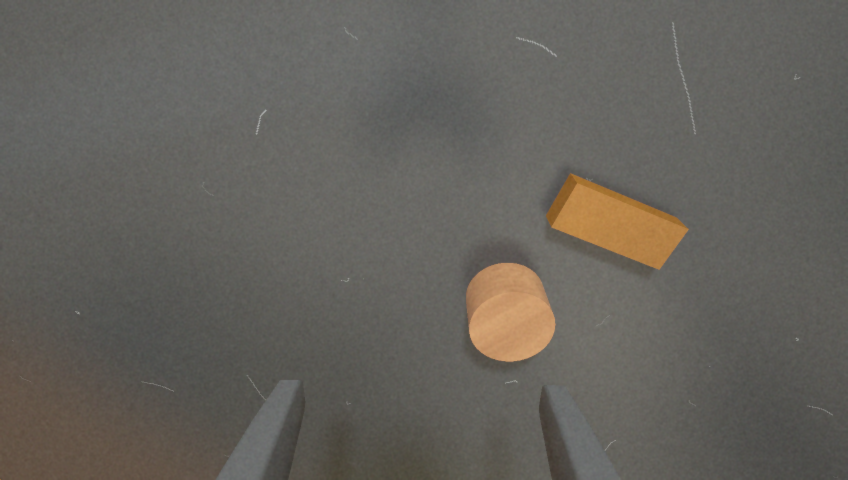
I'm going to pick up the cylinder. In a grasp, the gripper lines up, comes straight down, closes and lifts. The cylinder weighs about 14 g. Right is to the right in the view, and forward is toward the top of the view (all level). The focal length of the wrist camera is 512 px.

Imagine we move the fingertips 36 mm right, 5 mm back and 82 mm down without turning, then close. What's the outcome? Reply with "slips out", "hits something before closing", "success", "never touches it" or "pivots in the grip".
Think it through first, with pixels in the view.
Open fingertips: [436, 257] and [588, 260]
Their height above the table: 14 mm
Way in: clear.
Between the pads: nothing. They close 5 mm to the side of it.
Answer: never touches it

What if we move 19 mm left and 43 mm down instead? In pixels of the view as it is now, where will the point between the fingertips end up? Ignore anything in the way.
[368, 301]
